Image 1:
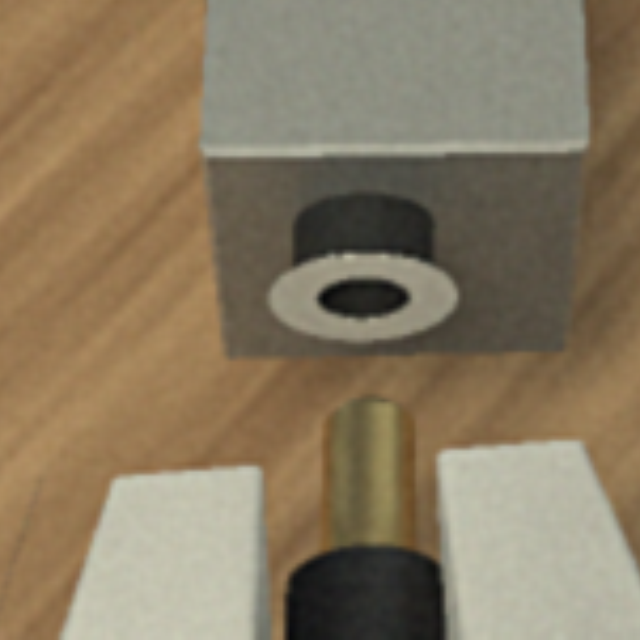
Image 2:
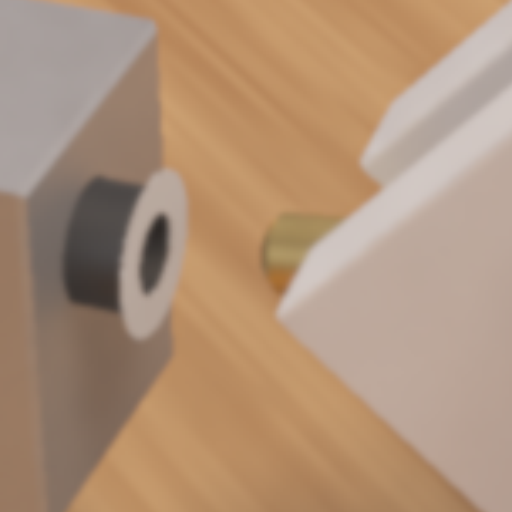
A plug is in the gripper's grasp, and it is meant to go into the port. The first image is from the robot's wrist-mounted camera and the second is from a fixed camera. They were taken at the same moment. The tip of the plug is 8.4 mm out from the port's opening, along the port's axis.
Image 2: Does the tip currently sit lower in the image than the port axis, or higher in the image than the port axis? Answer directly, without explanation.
Higher
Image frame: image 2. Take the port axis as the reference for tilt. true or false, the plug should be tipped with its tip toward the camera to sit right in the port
true
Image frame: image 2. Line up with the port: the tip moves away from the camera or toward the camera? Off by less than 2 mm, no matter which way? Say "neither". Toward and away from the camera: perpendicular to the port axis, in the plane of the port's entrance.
neither
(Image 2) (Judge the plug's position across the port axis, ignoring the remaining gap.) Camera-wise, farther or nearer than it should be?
Nearer
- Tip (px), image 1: (369, 414)
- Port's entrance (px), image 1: (363, 298)
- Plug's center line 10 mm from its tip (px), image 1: (368, 570)
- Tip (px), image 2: (271, 252)
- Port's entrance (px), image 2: (154, 253)
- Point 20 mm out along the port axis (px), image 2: (437, 311)
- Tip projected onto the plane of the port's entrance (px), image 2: (155, 229)
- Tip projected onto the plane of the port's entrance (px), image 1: (370, 285)
